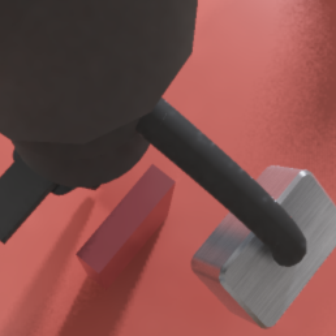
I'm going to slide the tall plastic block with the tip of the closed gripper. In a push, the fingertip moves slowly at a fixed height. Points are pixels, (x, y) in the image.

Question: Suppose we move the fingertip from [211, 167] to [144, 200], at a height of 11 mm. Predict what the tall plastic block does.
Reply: It slides, and turns counterclockwise by about 10° (seen from above).
